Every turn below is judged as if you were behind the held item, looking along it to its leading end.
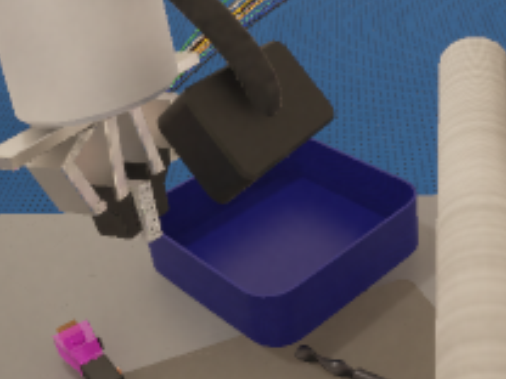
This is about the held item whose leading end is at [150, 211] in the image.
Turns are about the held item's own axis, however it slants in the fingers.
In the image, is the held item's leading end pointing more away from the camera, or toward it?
Toward
